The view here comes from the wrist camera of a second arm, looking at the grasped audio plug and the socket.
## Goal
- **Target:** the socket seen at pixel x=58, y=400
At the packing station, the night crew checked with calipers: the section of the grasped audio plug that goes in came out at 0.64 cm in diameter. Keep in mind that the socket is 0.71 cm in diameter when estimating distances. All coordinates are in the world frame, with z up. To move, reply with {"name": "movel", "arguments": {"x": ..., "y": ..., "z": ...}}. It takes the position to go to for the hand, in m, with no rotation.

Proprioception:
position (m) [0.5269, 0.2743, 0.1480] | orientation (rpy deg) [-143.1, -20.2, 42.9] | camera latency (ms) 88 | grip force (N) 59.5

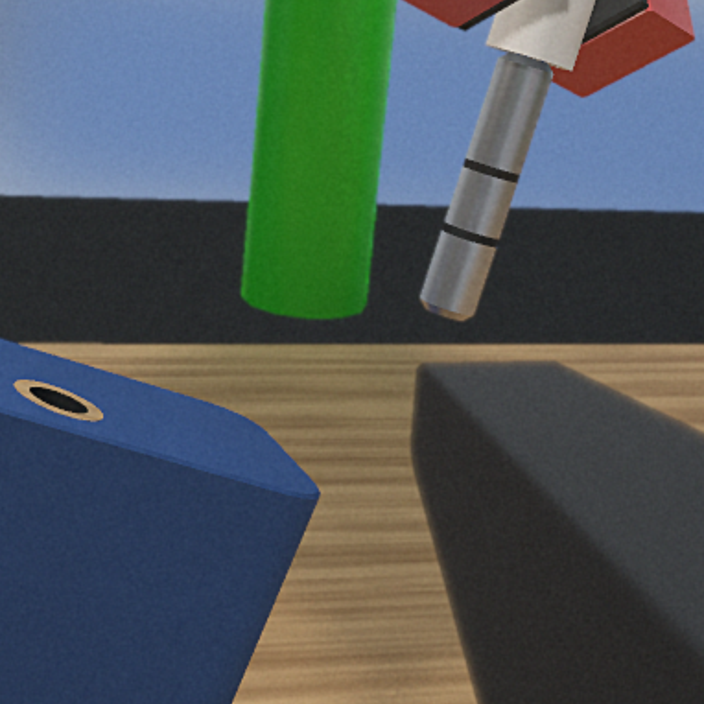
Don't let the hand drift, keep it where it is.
{"name": "movel", "arguments": {"x": 0.5269, "y": 0.2743, "z": 0.1480}}
